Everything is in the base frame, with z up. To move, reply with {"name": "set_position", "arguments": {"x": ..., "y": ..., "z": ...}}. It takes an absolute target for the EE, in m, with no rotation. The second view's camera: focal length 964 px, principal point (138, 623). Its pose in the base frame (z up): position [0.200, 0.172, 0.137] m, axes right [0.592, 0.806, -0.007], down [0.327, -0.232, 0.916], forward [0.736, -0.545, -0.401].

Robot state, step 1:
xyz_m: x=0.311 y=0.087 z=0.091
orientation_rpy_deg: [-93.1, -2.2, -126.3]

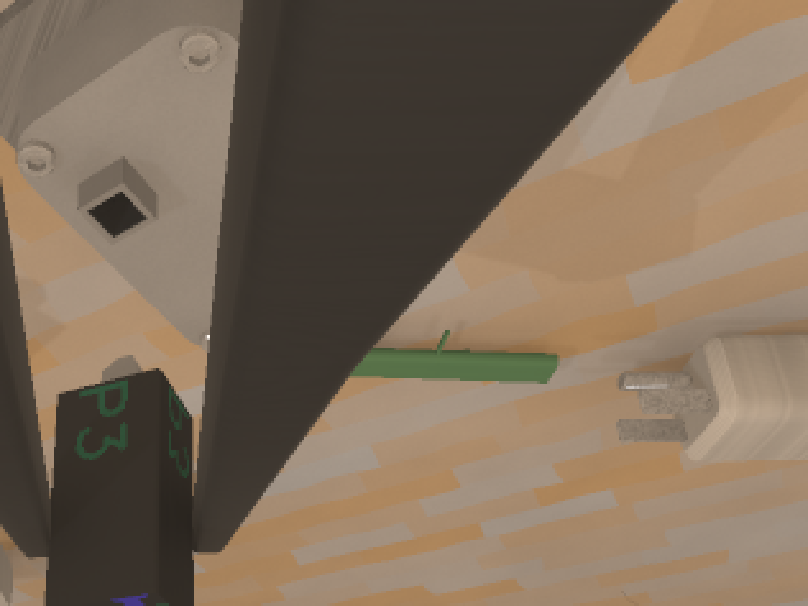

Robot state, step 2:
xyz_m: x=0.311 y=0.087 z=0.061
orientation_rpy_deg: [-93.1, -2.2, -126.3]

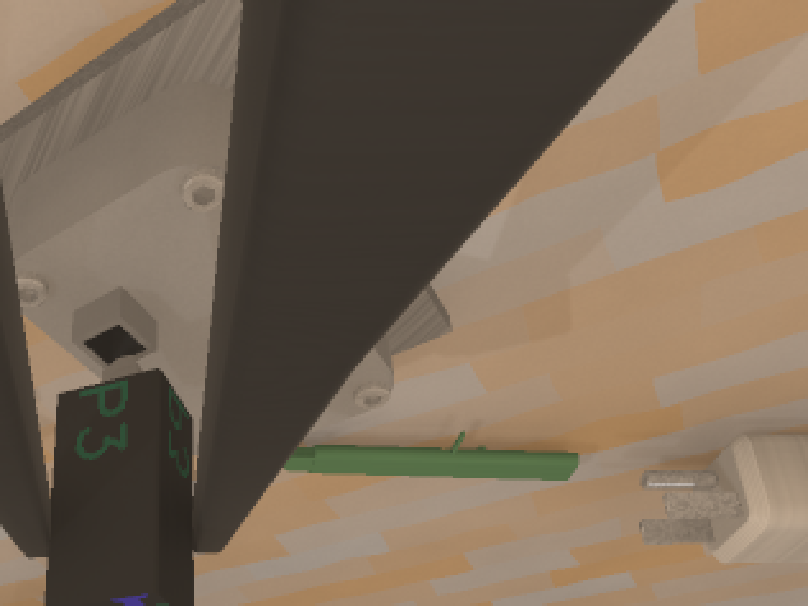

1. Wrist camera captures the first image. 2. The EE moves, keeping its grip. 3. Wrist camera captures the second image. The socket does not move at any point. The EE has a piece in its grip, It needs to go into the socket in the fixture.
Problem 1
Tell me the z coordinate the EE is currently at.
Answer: 0.061 m
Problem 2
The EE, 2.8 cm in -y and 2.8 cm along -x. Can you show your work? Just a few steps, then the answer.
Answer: Now at x=0.311 y=0.087 z=0.061
Move by x=-0.028 y=-0.028 z=0.000
x: 0.311 - 0.028 = 0.283
y: 0.087 - 0.028 = 0.059
z: 0.061 + 0.000 = 0.061
=> {"name": "set_position", "arguments": {"x": 0.283, "y": 0.059, "z": 0.061}}
